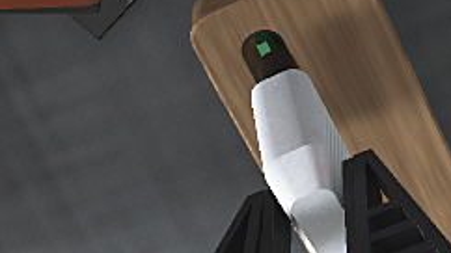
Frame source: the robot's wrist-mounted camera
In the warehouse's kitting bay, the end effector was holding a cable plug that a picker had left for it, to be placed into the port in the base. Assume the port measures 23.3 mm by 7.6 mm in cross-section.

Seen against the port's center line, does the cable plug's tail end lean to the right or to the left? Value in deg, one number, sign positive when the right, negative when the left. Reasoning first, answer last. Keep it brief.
Leading end at (294, 96)
30 mm back along its center line: (316, 182)
If it were straight, that would be at (306, 170)
The difference has a component of 8.0 px to the right
At about 5.94 px/mm, that's 8.0 / 5.94 = 1.3 mm
Its tail end leans asin(1.3 / 30) = 2° that way, so its leading end points to the left
Answer: 2
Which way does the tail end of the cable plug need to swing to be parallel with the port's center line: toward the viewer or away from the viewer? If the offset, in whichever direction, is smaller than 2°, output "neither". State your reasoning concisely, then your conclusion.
If it were straight, the cable plug would be seen about 25° from end-on
It's seen about 31° from end-on
Its tail end leans 31 - 25 = 6° away from the viewer, so its leading end points toward the viewer
Answer: toward
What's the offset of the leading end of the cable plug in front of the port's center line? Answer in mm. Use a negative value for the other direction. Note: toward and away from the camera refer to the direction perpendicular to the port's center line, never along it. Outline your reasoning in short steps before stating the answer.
Leading end at (294, 96), port at (281, 83)
Gap along the axis ≈ 4.1 mm
Pushed straight in, it lands at (292, 88)
Its miss has a component of 6.5 px away from the viewer
Scale that way ≈ 4.5 px/mm
Offset = 6.5 / 4.5 = 1.4 mm
Answer: -1.4
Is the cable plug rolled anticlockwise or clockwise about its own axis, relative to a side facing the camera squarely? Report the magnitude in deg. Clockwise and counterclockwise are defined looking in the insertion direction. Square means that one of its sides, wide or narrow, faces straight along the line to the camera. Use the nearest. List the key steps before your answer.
Across its leading end, its midline runs from (277, 104) to (310, 88)
Square to the camera, that would run from (276, 101) to (312, 92)
So it's rolled about 12° anticlockwise
Answer: 12° anticlockwise
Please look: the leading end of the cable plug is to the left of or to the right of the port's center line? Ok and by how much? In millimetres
2.1 mm right
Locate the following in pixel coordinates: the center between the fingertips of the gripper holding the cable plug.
(316, 187)
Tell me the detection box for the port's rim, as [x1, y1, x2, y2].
[244, 33, 316, 130]
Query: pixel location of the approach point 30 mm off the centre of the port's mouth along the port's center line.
(291, 153)
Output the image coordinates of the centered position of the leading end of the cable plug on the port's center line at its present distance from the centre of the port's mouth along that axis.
(282, 91)
